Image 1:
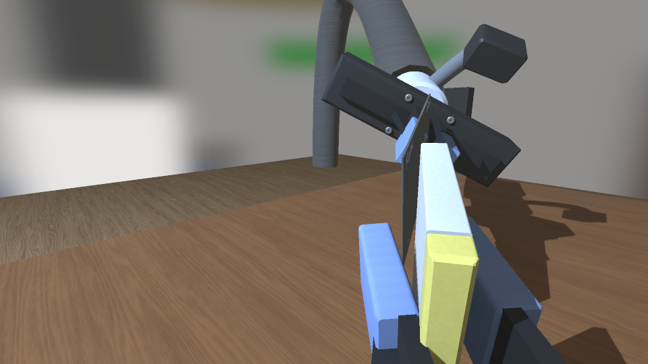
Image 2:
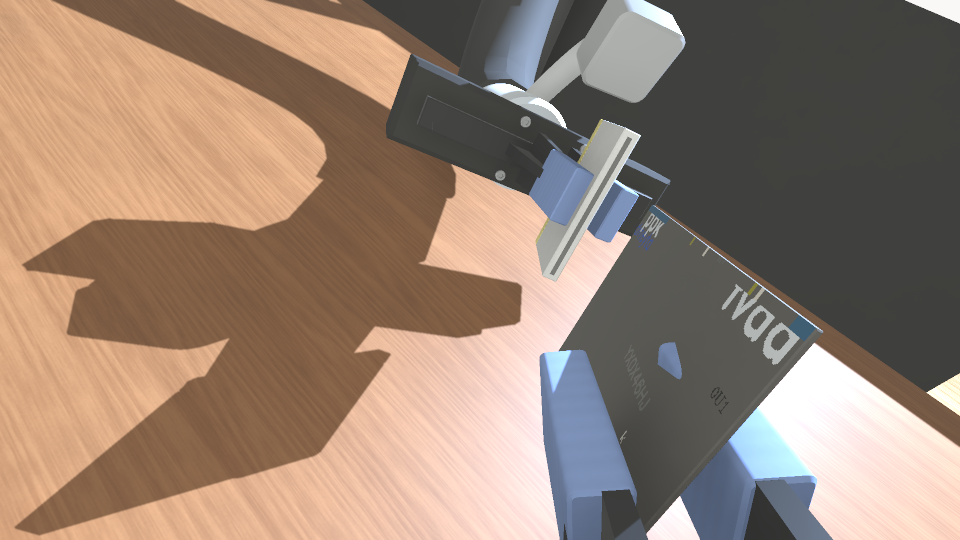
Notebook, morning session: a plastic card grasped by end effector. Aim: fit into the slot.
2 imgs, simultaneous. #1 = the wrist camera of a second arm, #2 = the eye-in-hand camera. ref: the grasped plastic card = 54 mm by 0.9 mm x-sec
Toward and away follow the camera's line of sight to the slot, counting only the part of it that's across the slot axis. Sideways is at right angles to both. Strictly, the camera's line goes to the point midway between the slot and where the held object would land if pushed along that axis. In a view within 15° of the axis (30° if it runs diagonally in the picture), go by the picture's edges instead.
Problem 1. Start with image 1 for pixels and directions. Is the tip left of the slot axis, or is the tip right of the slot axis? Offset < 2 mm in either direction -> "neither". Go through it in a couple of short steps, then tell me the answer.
Tip at (402, 218), slot at (426, 240)
Gap along the axis ≈ 29.2 mm
Pushed straight in, it lands at (399, 272)
Its miss has a component of 26.3 px left
Scale that way ≈ 3.51 px/mm
Offset = 26.3 / 3.51 = 7.5 mm
Answer: Left
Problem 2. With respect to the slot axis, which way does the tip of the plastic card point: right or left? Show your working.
Tip at (402, 218)
50 mm back along its center line: (419, 163)
If it were straight, that would be at (405, 165)
The difference has a component of 14.6 px right
At about 1.97 px/mm, that's 14.6 / 1.97 = 7.4 mm
Its rear end leans asin(7.4 / 50) = 9° that way, so its tip points left
Answer: Left
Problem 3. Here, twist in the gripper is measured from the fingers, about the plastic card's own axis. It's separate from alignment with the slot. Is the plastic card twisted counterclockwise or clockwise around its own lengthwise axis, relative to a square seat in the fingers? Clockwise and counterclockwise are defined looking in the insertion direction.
Clockwise
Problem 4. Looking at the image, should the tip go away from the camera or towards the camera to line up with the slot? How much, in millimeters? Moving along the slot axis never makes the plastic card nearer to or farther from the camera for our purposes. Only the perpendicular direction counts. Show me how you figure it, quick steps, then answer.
Image 1: tip at (402, 218), slot at (426, 240)
Image 2: tip at (603, 282), slot at (588, 210)
Let g be the gap along the axis, d the offset away from image 1's camera, and s the offset to the right in image 1
s ≈ -7.5 mm
In image 1 it looks 8.3 mm out along the axis: 0.62 g - 0.78 d - 0.05 s = 8.3
In image 2 it looks -8.2 mm across the axis (right is positive): -0.9 d - 0.44 s = -8.2
Solving: g = 28.9 mm, d = 12.8 mm
Answer: Towards, 12.8 mm
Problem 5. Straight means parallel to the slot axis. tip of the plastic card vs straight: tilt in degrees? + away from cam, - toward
+2°
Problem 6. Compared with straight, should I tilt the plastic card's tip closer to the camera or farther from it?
Closer to the camera.
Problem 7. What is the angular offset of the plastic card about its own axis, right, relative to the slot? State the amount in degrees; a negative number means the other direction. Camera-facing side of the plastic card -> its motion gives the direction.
-1
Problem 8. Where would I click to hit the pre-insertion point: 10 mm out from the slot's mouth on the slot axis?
(424, 220)
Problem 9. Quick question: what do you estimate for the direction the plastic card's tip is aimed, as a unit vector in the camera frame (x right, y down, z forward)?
[-0.39, 0.49, -0.78]
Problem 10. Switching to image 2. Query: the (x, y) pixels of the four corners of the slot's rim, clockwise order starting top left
(626, 138), (631, 140), (554, 274), (550, 272)
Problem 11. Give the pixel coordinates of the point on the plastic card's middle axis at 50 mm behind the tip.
(627, 361)
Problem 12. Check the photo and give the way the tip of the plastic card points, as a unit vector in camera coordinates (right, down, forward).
[0.16, -0.29, 0.94]
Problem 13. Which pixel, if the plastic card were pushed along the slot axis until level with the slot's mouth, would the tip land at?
(586, 250)
